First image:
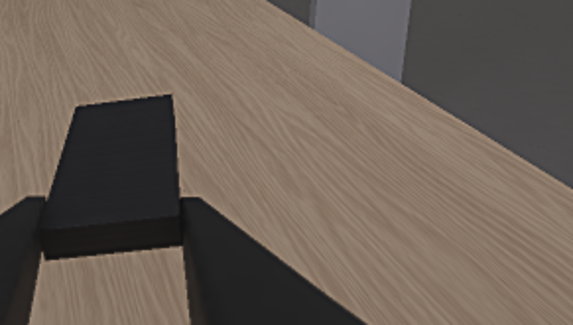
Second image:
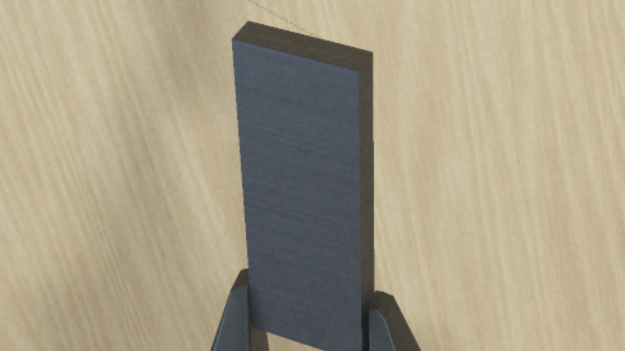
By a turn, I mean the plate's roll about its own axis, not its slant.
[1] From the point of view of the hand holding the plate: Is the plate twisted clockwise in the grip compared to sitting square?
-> no
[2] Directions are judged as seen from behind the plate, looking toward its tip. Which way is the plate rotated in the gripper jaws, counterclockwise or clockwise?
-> counterclockwise
